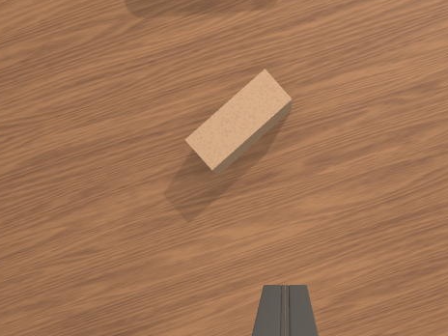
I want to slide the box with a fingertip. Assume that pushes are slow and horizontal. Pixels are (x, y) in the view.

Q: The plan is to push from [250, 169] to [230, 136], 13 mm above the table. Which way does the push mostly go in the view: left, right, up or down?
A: up

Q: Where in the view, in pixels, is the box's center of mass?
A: [240, 124]

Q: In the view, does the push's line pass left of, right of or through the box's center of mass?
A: Left of it

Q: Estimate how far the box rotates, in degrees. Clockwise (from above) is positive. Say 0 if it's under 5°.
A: 26
